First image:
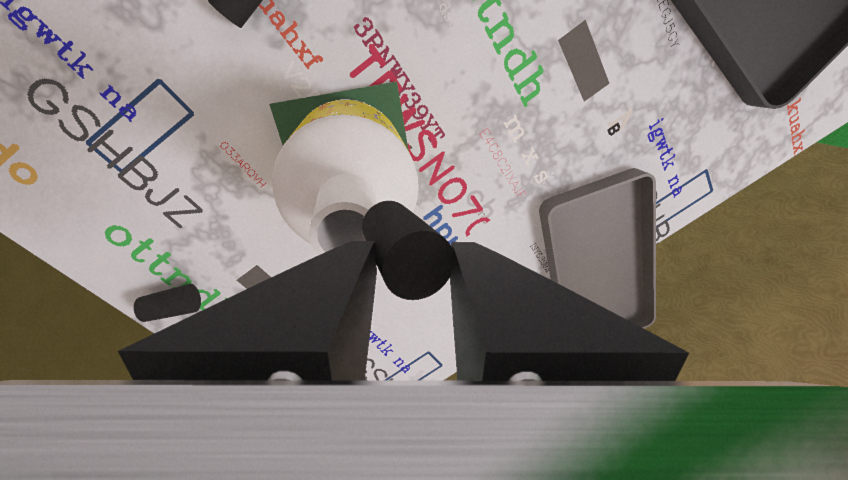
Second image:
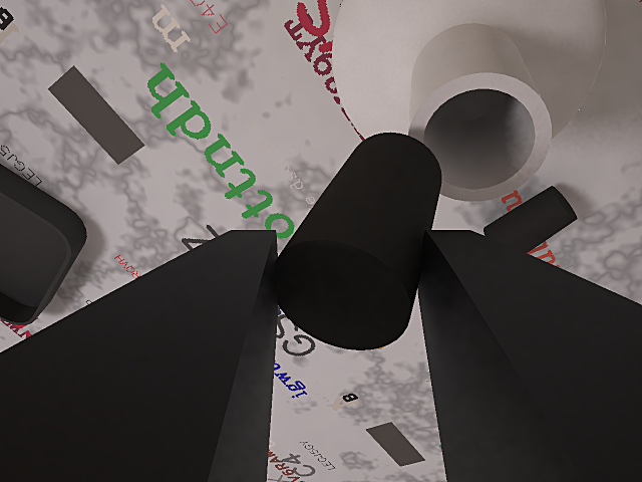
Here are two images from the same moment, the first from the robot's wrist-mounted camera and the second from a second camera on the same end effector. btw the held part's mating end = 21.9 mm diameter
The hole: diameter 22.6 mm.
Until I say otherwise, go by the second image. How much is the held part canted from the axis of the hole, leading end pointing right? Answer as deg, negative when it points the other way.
10.7

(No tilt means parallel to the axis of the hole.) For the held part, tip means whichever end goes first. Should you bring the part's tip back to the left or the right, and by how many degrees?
The left, 10.7°

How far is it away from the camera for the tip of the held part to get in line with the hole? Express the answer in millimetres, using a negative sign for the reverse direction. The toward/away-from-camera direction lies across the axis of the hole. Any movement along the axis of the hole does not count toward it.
-3.6

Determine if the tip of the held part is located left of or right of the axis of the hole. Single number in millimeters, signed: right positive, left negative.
-17.4

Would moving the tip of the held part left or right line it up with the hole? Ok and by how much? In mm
right, 17.4 mm

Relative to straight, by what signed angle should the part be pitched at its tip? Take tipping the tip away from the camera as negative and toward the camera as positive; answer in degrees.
-1.9°

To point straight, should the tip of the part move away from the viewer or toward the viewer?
away

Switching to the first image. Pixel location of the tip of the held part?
(387,225)

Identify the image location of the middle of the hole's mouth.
(345,235)

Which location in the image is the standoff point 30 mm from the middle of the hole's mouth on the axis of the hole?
(344,273)

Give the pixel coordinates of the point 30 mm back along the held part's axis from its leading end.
(411,255)

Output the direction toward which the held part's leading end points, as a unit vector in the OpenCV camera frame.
[-0.34, -0.36, 0.87]

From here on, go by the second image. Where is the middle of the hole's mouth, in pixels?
(477,141)

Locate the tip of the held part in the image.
(394,175)

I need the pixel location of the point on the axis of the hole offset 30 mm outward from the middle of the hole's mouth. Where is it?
(492,219)

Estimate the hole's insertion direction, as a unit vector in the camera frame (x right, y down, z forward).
[0.16, -0.57, 0.81]

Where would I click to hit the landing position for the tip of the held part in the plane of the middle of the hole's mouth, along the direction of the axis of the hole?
(395,163)

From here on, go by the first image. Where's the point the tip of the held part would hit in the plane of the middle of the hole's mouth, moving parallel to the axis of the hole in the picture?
(386,219)
